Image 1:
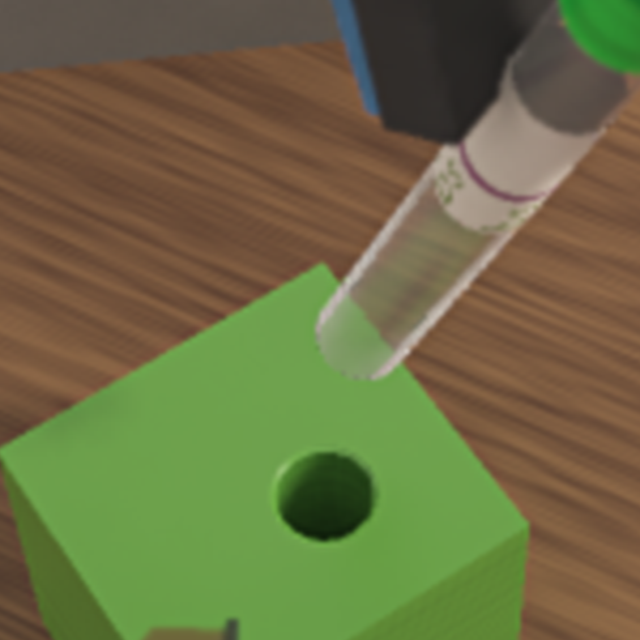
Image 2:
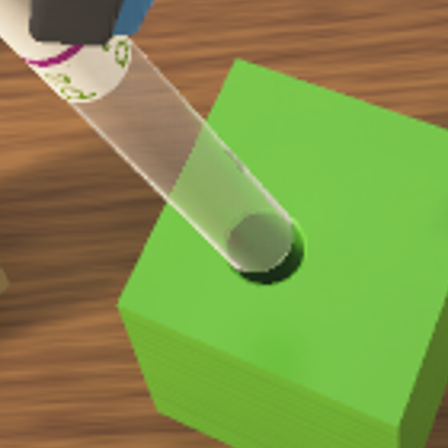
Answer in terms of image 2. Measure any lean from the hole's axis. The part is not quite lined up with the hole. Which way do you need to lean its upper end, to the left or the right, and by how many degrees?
To the right, 19°
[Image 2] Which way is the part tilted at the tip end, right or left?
Right
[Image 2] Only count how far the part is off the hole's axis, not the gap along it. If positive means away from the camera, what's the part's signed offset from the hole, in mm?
-7.7 mm
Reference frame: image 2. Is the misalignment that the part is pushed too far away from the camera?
No
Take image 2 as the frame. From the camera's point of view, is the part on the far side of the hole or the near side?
The near side
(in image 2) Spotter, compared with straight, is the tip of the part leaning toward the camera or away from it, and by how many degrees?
Toward the camera, 4°
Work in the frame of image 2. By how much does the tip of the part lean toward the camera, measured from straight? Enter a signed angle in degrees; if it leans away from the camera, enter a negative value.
4°
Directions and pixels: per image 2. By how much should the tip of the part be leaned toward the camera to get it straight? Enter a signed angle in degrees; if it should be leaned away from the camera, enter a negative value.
-4°
